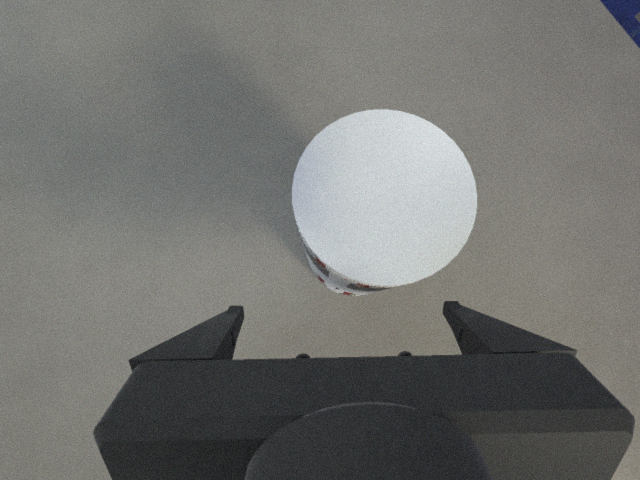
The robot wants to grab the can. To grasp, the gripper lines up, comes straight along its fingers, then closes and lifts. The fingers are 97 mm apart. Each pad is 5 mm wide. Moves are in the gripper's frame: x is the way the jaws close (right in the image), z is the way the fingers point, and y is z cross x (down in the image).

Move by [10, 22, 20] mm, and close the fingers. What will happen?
The fingers miss it, and close on air.

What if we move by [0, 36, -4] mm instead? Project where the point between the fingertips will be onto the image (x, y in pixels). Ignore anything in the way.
[343, 371]

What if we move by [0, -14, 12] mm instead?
[341, 271]

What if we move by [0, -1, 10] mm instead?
[341, 296]

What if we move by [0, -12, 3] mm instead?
[343, 284]
